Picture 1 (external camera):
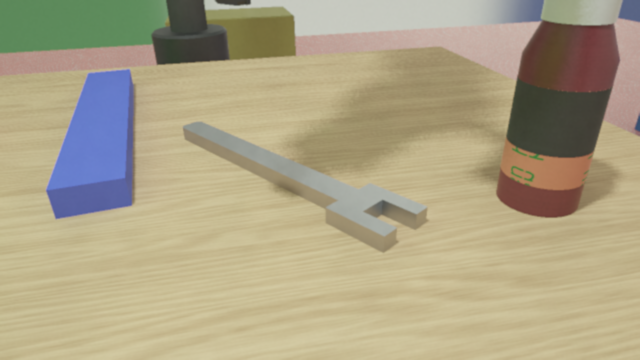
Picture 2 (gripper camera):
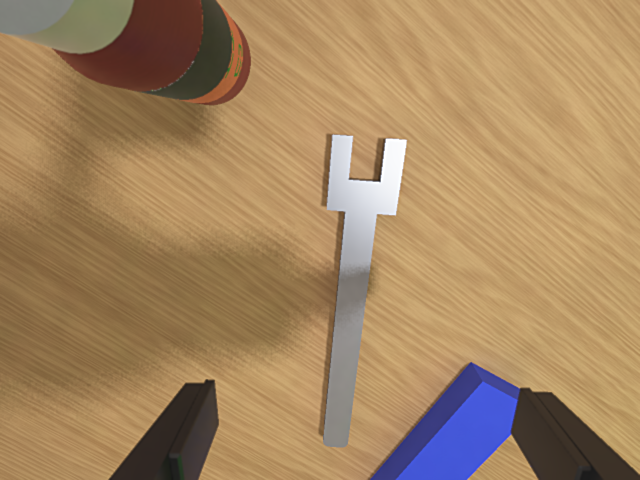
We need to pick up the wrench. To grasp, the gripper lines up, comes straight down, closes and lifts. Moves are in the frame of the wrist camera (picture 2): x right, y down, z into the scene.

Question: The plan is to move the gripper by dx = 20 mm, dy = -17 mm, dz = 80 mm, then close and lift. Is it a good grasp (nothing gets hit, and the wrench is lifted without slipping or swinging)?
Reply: No

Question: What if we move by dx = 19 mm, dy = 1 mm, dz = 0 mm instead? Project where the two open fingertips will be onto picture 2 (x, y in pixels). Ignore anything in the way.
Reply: (291, 404) and (589, 412)

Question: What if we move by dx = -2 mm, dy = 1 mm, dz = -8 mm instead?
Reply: (200, 422) and (526, 431)
